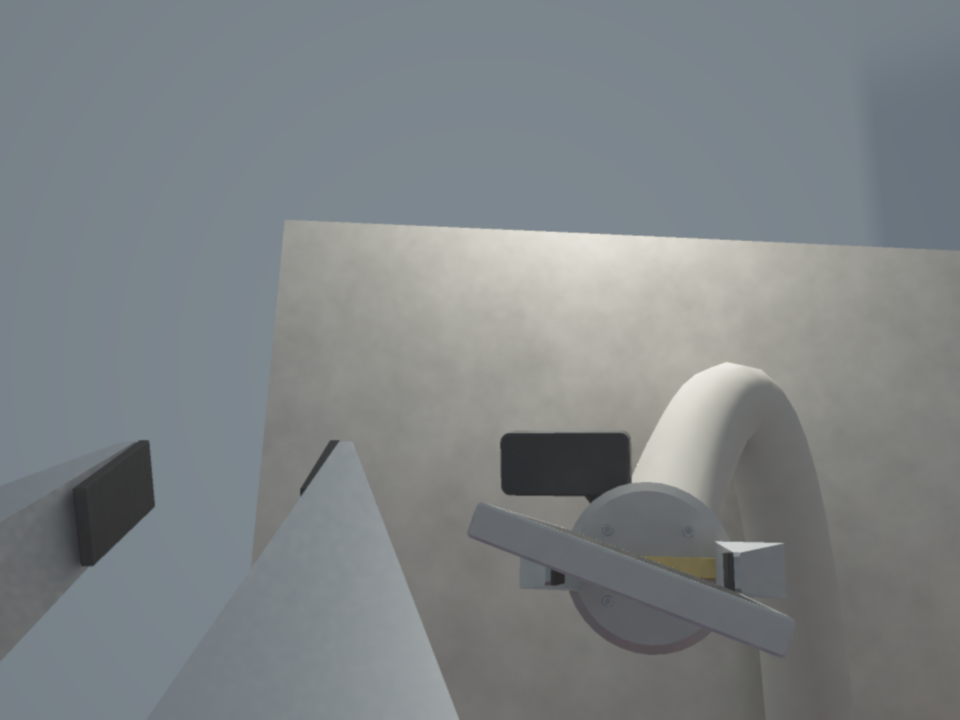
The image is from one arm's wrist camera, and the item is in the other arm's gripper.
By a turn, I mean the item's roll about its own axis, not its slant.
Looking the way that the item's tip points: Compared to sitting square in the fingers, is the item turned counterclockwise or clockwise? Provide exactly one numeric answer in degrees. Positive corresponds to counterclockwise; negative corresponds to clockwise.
19

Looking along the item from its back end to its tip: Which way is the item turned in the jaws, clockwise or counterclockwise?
Counterclockwise

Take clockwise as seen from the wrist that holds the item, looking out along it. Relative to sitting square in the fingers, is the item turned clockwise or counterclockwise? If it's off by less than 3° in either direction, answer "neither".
Counterclockwise

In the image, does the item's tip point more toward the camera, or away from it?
Toward

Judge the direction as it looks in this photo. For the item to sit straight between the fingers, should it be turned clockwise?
No
